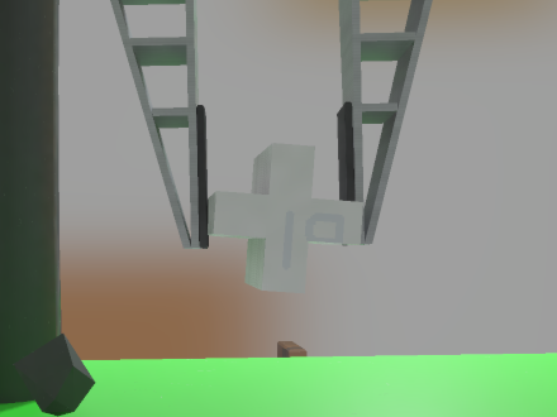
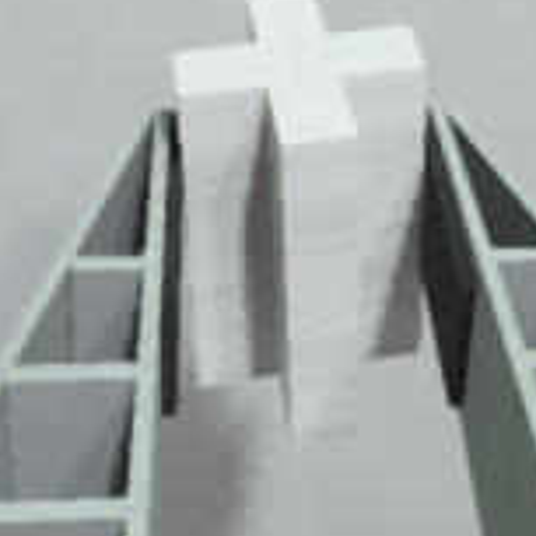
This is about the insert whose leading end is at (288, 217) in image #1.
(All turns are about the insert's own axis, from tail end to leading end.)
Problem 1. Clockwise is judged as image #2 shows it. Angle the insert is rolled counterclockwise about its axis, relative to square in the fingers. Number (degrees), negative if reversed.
5.6

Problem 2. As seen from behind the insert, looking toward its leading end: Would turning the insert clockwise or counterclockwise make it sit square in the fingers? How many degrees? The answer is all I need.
Clockwise, 5.6 degrees

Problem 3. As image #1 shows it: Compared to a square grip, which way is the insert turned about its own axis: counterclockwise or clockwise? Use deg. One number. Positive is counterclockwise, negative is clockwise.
-5.6

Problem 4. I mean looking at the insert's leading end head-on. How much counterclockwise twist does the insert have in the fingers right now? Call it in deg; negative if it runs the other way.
-5.6
